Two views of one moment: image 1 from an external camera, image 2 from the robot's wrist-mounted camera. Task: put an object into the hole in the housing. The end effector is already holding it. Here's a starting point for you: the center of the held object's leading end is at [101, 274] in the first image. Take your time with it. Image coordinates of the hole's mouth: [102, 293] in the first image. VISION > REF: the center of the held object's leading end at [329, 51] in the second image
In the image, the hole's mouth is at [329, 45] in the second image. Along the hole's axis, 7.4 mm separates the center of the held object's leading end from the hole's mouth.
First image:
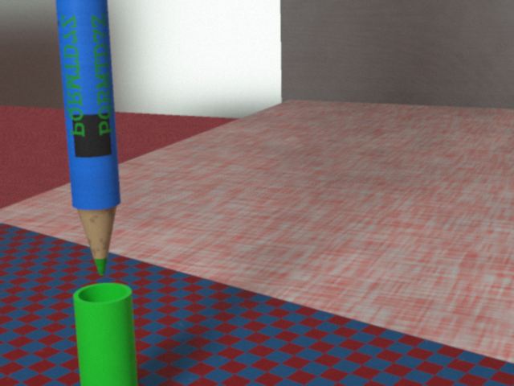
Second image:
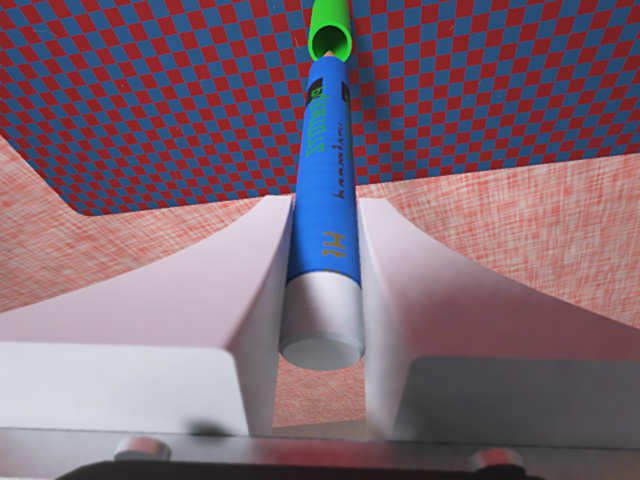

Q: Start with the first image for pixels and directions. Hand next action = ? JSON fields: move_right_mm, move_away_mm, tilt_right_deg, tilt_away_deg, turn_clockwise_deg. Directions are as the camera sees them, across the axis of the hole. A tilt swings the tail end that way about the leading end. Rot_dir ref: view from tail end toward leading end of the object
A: {"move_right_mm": -0.2, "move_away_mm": -0.1, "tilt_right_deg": 0, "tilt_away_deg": 0, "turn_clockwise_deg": 0}
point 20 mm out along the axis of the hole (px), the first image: [98, 241]
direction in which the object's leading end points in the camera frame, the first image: [0.02, 0.97, 0.25]
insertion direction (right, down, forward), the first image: [0.02, 0.97, 0.25]
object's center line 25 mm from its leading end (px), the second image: [329, 75]
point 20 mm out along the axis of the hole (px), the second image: [329, 62]
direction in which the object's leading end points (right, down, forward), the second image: [0.03, -0.75, 0.66]
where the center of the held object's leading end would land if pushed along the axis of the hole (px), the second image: [329, 45]
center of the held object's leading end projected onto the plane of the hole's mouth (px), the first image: [103, 293]
